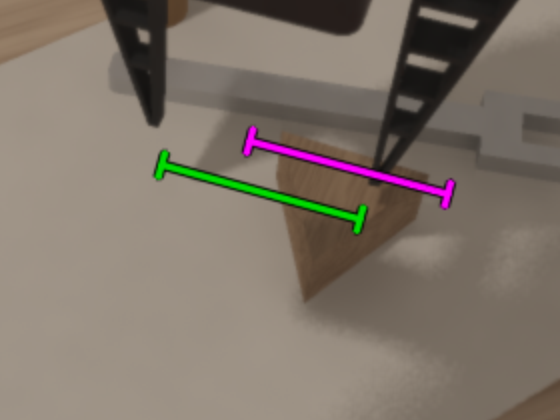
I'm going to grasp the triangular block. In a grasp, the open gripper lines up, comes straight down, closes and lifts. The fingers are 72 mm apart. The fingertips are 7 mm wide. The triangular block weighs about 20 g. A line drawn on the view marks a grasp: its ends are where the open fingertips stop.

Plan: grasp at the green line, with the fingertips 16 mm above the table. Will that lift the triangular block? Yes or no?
No
